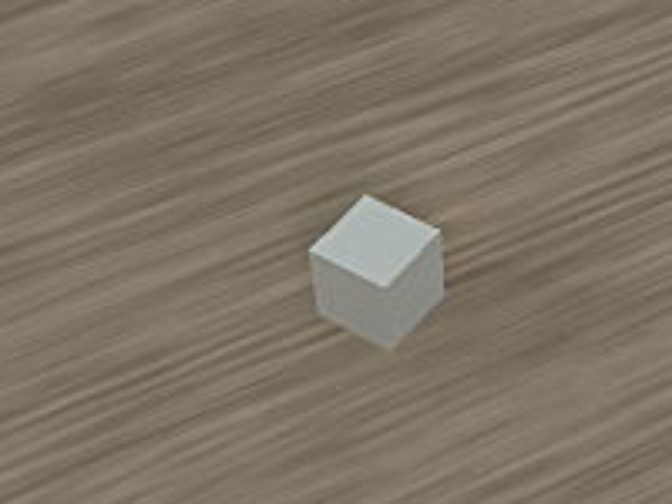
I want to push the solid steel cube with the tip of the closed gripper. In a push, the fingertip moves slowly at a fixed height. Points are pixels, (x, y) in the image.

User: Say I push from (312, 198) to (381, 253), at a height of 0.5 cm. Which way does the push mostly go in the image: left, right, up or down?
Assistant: right

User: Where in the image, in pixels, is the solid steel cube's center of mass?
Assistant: (378, 273)

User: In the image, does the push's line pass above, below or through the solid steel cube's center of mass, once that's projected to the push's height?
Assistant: Above it

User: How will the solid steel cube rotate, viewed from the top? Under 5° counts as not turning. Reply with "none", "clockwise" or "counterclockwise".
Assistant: clockwise
